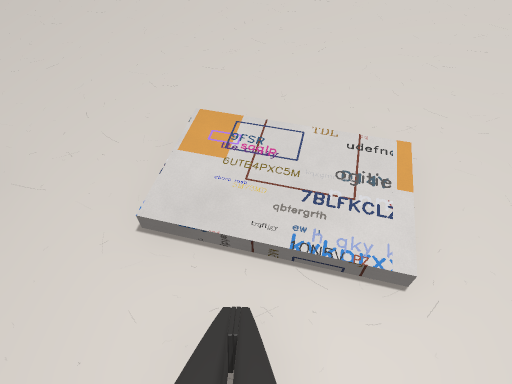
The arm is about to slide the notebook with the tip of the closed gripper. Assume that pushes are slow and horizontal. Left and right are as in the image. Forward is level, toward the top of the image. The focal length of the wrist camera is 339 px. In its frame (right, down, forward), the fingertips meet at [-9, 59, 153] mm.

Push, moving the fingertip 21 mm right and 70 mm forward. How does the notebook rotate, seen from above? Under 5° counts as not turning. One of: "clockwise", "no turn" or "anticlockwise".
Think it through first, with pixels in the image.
The push goes from [236, 323] to [277, 199].
In the image, it goes mostly up.
The center of mass is at [284, 182].
The push's line passes through the center of mass.
Pushing up, through the center of mass, slides it with almost no turn.
Answer: no turn
